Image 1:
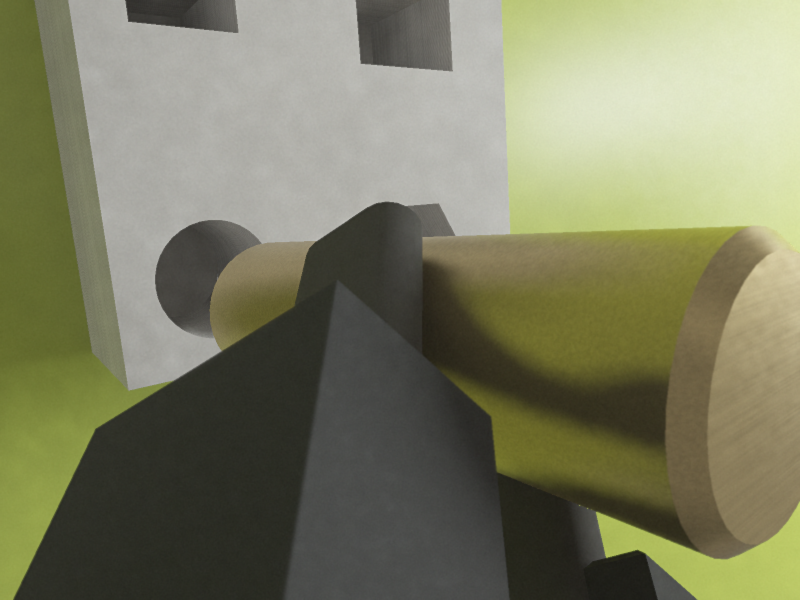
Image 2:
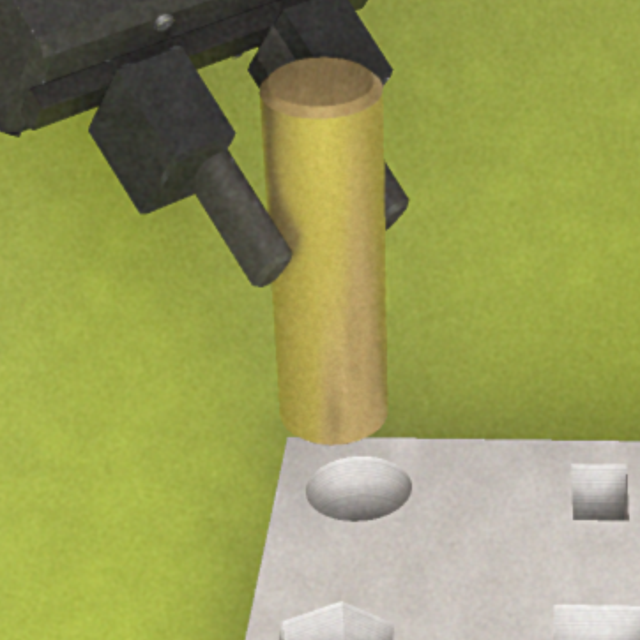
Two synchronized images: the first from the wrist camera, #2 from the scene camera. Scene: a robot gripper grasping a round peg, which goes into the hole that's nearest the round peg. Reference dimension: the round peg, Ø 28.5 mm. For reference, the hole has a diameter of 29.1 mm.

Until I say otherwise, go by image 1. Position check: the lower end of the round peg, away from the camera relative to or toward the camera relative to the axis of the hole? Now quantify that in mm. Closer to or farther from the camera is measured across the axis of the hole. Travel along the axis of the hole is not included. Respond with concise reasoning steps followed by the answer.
Image 1: tip at (272, 309), hole at (217, 279)
Image 2: tip at (334, 417), hole at (358, 488)
Let g be the gap along the axis, d the offset away from image 1's camera, and s the offset downward in image 1
s ≈ 3.6 mm
In image 1 it looks 12.2 mm out along the axis: 0.33 g + 0.94 d - 0.03 s = 12.2
In image 2 it looks 19.2 mm out along the axis: 0.79 g - 0.53 d + 0.3 s = 19.2
Solving: g = 25.7 mm, d = 4.1 mm
Answer: 4.1 mm away
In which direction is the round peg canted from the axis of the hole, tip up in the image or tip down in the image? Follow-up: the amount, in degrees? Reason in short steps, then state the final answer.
Tip at (272, 309)
50 mm back along its center line: (421, 334)
If it were straight, that would be at (413, 347)
The difference has a component of 14.1 px up in the image
At about 6.88 px/mm, that's 14.1 / 6.88 = 2.0 mm
Its rear end leans asin(2.0 / 50) = 2° that way, so its tip points down in the image
Answer: 2° down
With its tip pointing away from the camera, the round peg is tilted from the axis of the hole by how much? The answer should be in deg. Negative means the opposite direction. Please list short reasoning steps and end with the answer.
If it were straight, the round peg would be seen about 25° from end-on
It's seen about 26° from end-on
Its rear end leans 26 - 25 = 1° away from the camera, so its tip points toward the camera
Answer: -1
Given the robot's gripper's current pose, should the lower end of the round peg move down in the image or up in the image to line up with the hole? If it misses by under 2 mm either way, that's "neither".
up
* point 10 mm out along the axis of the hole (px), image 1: (232, 282)
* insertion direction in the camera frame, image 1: [-0.58, -0.10, 0.81]
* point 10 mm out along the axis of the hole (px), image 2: (356, 458)
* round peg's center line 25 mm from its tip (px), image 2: (331, 339)
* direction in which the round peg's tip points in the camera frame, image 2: [0.01, 0.78, 0.63]
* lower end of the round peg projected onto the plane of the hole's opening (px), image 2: (339, 493)
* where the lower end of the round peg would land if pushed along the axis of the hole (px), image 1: (230, 297)
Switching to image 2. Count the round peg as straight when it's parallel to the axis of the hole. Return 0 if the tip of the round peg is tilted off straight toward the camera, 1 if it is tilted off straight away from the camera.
1
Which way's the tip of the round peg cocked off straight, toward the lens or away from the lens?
Away
